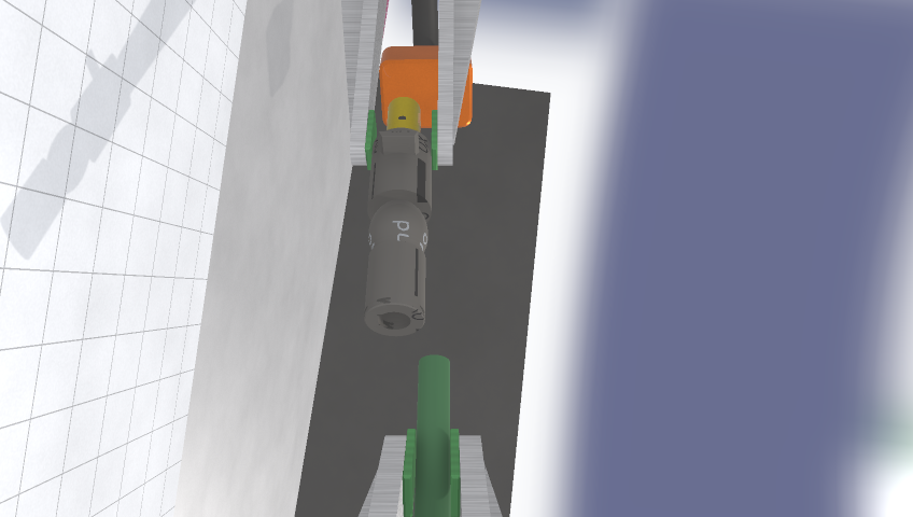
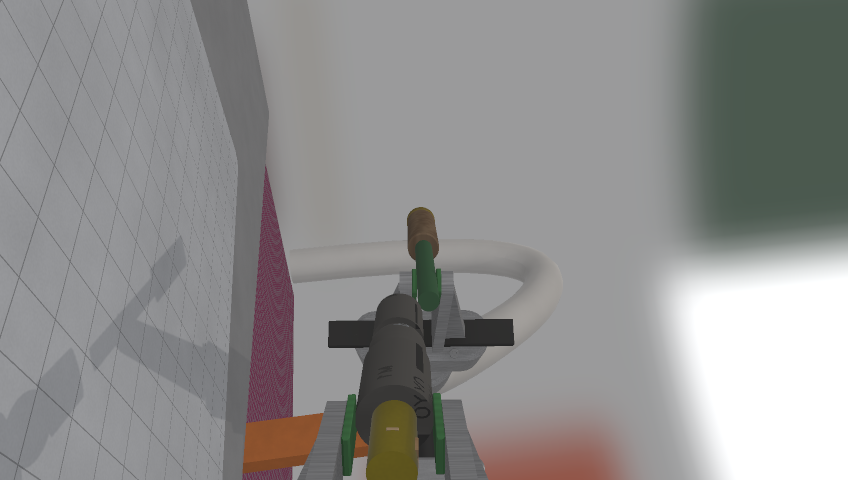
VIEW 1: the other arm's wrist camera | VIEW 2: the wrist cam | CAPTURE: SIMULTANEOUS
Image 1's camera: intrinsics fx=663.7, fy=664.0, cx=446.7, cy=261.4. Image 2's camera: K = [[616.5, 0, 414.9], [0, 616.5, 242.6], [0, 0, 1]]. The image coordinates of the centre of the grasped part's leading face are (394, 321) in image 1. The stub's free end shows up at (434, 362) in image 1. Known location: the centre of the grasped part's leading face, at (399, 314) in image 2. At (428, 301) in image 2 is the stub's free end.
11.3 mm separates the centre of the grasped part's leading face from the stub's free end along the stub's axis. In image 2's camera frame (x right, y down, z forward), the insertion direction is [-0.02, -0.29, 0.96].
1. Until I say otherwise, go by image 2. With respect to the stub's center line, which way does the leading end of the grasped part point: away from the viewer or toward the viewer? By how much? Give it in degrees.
away, 1°

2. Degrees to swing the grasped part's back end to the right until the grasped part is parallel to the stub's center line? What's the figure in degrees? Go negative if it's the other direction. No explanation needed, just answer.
1

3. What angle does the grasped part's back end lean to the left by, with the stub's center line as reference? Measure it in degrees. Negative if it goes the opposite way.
1

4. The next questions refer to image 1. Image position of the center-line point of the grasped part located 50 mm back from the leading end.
(401, 173)

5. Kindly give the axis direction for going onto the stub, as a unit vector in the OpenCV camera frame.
[0.00, 0.80, -0.61]

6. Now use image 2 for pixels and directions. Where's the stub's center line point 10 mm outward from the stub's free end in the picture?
(429, 313)

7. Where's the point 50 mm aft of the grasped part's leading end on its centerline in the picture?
(395, 397)

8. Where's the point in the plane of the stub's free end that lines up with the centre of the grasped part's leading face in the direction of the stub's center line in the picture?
(399, 301)

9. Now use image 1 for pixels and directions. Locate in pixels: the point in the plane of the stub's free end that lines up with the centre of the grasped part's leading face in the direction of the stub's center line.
(392, 363)

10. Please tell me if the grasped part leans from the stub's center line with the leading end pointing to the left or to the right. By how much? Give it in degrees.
right, 1°

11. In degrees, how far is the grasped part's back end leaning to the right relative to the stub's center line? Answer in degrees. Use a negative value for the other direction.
-1
